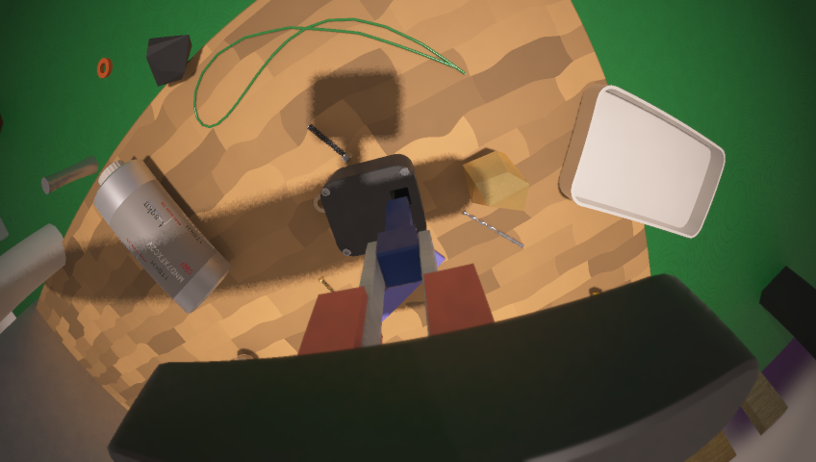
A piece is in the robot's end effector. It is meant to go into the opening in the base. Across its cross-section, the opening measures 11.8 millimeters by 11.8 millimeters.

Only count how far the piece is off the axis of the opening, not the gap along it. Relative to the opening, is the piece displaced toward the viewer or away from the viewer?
Toward the viewer
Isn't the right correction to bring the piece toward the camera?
No
